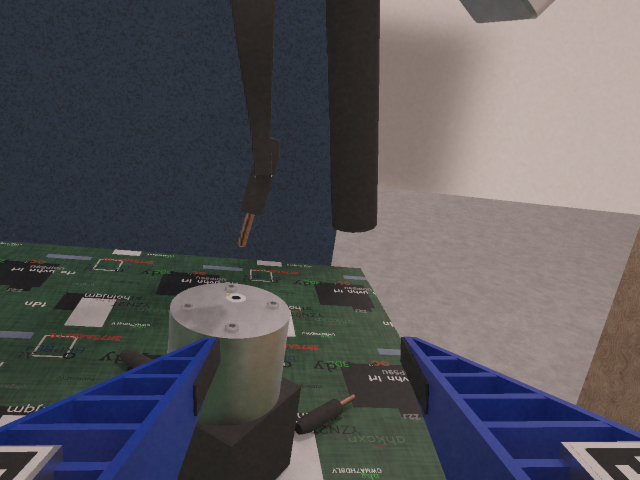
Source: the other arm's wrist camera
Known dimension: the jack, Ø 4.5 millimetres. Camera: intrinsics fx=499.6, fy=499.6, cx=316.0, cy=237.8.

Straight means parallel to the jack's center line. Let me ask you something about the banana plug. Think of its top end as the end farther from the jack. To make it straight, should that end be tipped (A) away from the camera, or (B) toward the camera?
B
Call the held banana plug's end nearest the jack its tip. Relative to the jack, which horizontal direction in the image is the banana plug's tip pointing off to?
Left
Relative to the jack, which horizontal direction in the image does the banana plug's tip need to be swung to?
Right
